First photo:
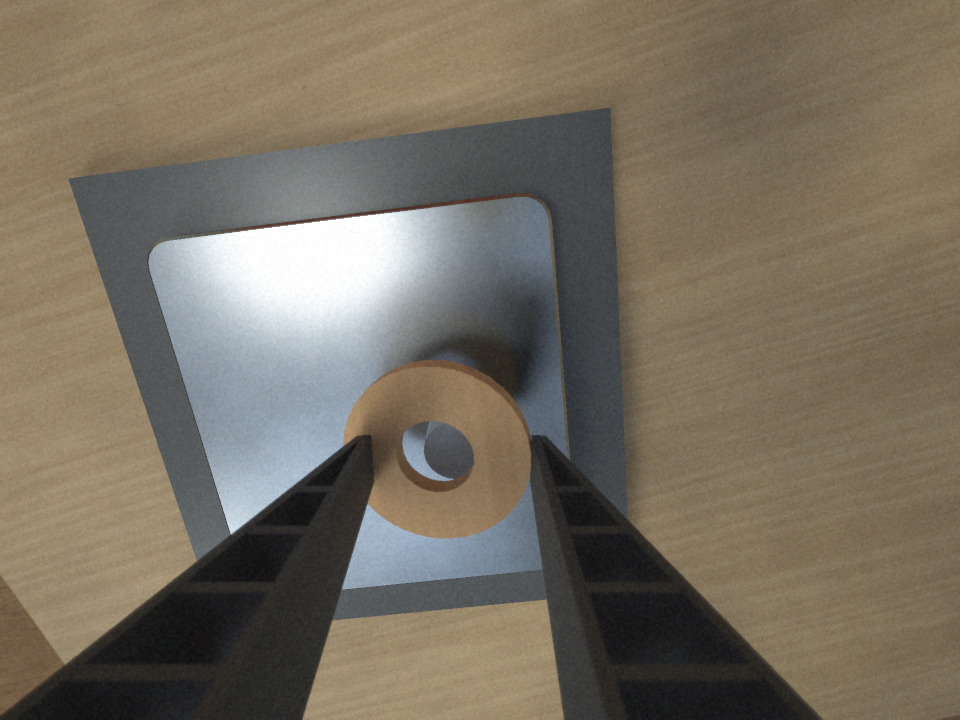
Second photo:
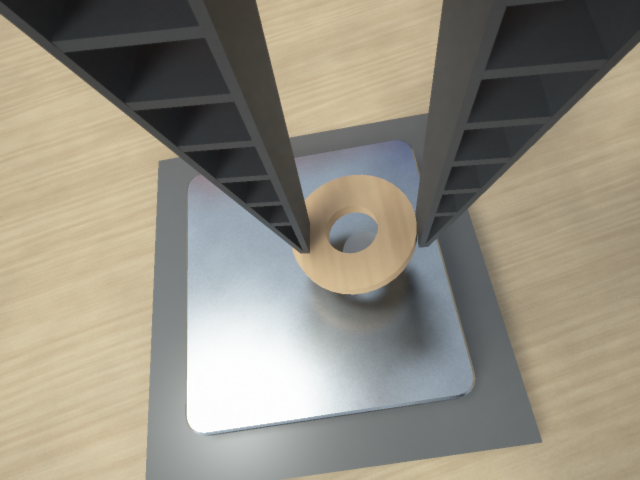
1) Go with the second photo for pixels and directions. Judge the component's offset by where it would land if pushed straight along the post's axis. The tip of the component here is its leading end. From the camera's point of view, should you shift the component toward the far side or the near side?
The near side
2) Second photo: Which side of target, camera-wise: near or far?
Far.
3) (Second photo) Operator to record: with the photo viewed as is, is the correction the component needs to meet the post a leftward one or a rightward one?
Rightward
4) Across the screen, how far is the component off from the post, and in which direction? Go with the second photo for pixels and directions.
3.8 mm to the left
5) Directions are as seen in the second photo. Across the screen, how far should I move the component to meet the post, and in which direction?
3.8 mm to the right
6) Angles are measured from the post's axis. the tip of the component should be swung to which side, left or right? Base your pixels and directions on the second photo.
left
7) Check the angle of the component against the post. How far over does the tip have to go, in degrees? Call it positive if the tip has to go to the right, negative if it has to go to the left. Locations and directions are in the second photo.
-8°
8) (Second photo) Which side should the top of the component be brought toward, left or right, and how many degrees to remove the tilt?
Right, 8°
